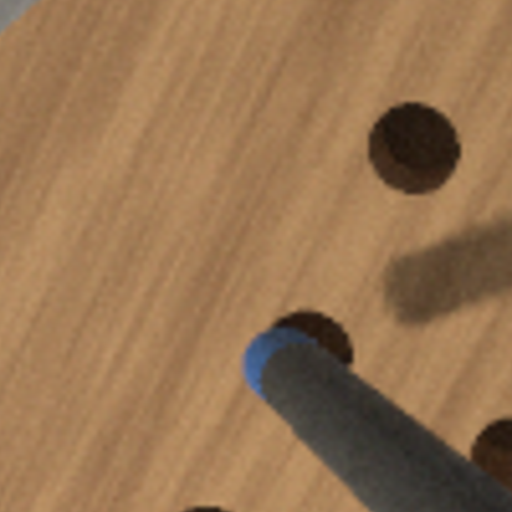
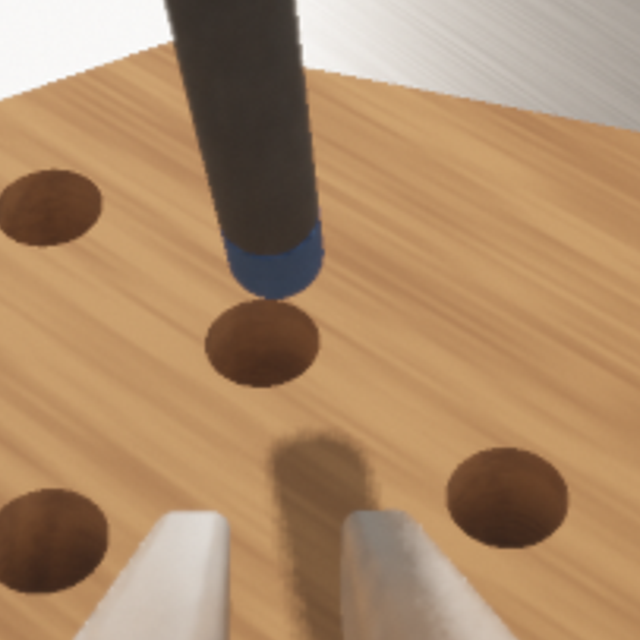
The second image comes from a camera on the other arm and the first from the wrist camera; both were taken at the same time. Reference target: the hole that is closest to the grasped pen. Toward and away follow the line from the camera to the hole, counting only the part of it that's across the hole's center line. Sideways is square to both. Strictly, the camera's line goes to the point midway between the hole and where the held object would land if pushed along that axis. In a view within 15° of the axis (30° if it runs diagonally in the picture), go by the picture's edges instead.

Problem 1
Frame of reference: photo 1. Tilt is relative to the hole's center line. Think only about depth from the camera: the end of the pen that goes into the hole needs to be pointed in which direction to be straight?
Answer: Toward the camera

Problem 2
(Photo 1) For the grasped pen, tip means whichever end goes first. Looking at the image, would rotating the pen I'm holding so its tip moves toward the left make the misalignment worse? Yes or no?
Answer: Yes

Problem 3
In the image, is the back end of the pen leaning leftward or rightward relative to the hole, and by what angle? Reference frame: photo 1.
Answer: Rightward, 15.5°

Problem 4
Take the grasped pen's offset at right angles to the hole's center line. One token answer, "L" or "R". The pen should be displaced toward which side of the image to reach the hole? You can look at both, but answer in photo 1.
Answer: R
